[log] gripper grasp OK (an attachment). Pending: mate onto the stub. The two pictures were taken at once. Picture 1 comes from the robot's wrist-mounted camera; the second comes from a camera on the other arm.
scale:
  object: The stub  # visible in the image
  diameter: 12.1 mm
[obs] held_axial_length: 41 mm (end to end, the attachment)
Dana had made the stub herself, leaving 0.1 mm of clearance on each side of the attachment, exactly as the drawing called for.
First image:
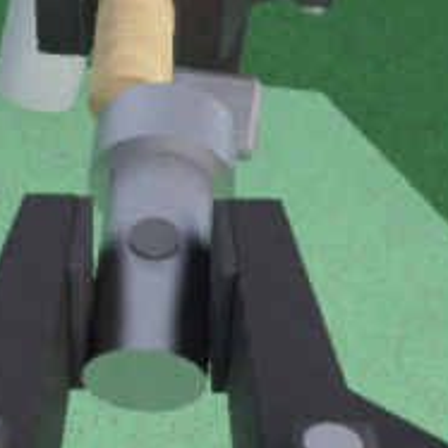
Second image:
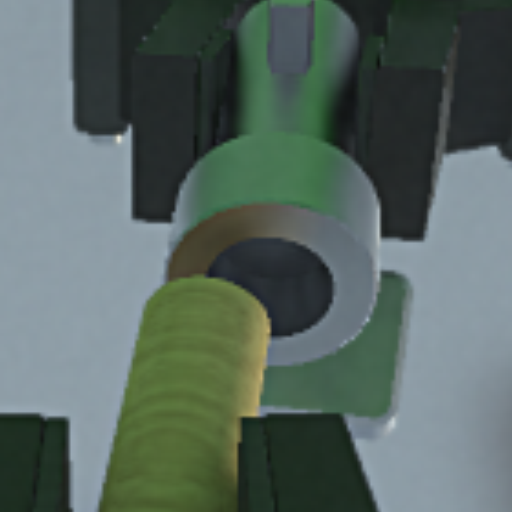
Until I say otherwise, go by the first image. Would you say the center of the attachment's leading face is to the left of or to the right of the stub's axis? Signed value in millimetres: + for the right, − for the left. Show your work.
Leading end at (165, 135), stub at (129, 107)
Gap along the axis ≈ 4.6 mm
Pushed straight on, it lands at (166, 112)
Its miss has a component of 37.4 px to the right
Scale that way ≈ 6.83 px/mm
Offset = 37.4 / 6.83 = 5.5 mm
=> 5.5
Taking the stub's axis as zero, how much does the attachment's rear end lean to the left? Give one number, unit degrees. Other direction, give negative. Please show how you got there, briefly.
Leading end at (165, 135)
30 mm back along its center line: (151, 303)
If it were straight, that would be at (158, 310)
The difference has a component of 8.0 px to the left
At about 8.05 px/mm, that's 8.0 / 8.05 = 1.0 mm
Its rear end leans asin(1.0 / 30) = 2° that way, so its leading end points to the right
=> 2
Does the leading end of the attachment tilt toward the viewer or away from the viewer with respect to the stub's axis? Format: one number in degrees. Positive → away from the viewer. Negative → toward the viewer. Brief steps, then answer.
Leading end at (165, 135)
30 mm back along its center line: (151, 303)
If it were straight, that would be at (158, 310)
The difference has a component of 6.6 px toward the viewer
At about 4.21 px/mm, that's 6.6 / 4.21 = 1.6 mm
Its rear end leans asin(1.6 / 30) = 3° that way, so its leading end points away from the viewer
=> 3
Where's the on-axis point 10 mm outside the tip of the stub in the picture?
(125, 158)
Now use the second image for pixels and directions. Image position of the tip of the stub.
(205, 325)
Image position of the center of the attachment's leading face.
(269, 289)
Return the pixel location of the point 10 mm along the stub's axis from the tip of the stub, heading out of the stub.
(219, 253)
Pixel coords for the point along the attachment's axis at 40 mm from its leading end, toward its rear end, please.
(295, 59)
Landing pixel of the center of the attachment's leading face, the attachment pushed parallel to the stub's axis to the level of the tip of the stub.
(263, 323)
